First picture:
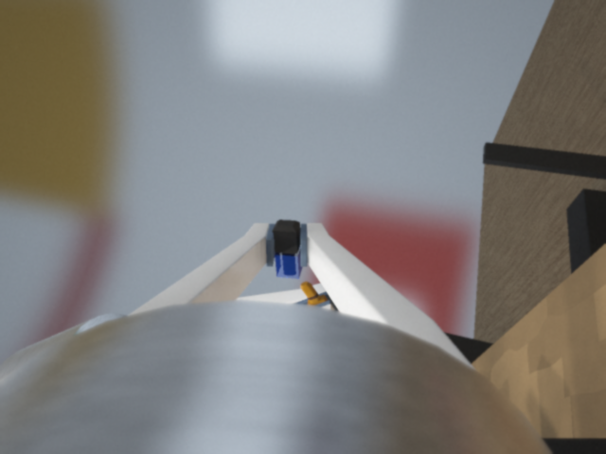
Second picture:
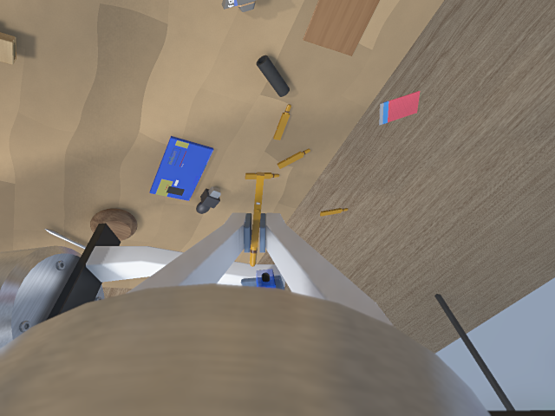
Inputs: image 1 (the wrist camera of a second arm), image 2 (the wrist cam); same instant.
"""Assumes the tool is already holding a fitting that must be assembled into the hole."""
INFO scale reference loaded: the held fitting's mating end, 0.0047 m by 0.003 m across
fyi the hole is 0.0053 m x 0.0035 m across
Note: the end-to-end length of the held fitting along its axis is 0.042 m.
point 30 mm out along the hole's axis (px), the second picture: [265, 228]
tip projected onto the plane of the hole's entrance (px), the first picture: [304, 282]
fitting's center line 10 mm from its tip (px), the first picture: [315, 299]
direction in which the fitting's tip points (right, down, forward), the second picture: [-0.10, 0.95, 0.31]

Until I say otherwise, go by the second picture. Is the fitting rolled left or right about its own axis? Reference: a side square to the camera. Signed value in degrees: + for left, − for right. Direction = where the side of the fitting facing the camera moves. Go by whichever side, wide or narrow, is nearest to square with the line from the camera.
0

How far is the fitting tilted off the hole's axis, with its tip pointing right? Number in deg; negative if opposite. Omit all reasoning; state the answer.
-6

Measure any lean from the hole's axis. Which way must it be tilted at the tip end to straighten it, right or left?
right
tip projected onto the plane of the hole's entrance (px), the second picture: [252, 266]

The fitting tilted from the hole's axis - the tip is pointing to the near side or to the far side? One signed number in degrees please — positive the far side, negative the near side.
-25

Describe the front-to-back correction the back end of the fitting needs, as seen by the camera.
Leaning toward the camera
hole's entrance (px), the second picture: [265, 277]

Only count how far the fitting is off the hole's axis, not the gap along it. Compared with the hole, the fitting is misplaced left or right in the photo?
Left

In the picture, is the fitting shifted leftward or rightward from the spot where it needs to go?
It's shifted leftward.
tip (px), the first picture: [304, 283]
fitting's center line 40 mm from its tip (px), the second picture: [260, 177]
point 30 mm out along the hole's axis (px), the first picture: [293, 325]
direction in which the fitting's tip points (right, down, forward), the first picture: [-0.47, -0.71, -0.52]
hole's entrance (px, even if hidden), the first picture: [289, 273]

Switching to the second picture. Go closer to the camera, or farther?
Closer.

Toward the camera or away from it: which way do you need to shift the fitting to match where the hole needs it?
Toward
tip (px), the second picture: [252, 265]
